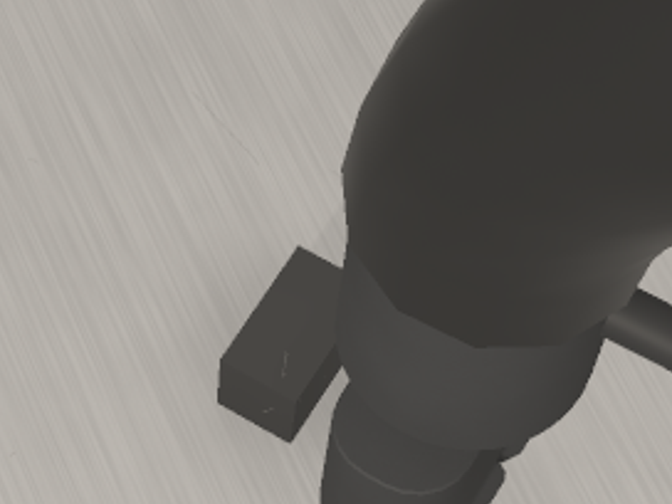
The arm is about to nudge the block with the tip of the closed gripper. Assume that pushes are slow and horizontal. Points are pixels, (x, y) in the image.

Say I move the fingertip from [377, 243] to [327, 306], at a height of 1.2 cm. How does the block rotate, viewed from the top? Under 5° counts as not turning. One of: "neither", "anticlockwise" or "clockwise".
neither
